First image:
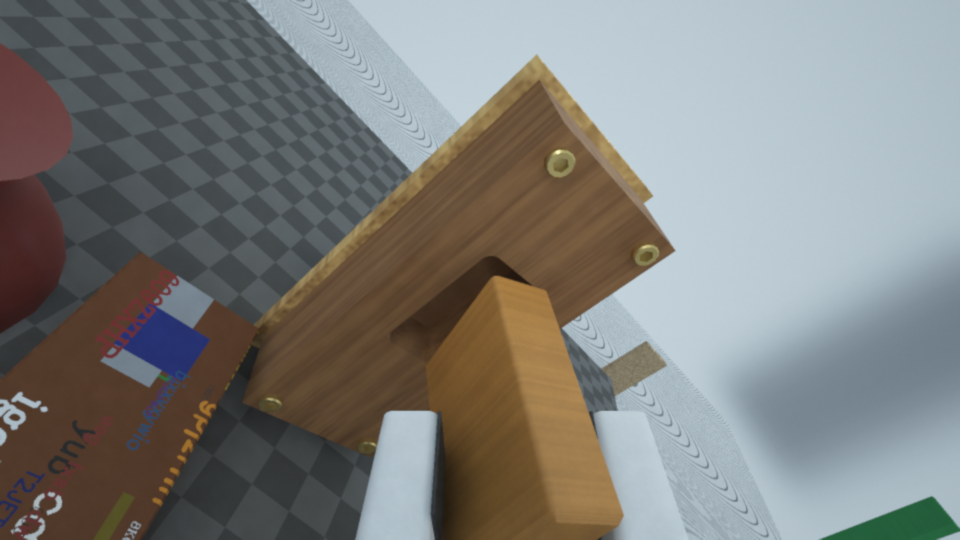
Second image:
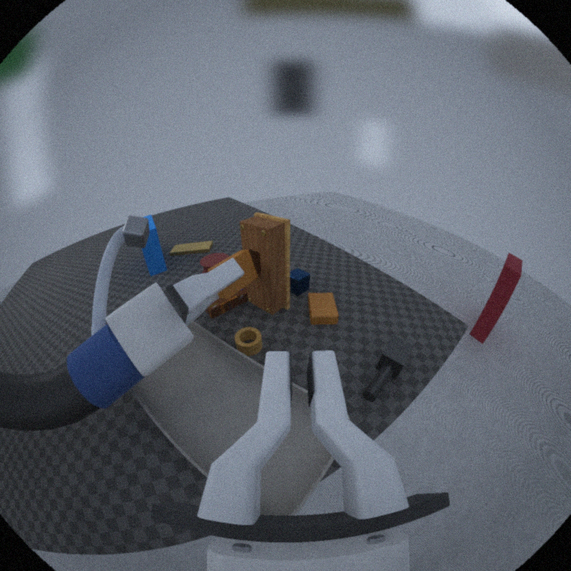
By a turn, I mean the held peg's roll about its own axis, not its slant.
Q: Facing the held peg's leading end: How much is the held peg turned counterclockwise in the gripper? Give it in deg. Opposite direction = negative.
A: 29

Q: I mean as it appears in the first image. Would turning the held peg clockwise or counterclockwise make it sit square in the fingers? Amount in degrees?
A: counterclockwise, 29°

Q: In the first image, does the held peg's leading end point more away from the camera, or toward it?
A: away

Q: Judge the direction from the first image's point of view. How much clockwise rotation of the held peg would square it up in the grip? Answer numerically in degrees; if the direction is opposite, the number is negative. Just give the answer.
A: -29

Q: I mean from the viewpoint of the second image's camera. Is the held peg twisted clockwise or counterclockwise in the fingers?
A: clockwise
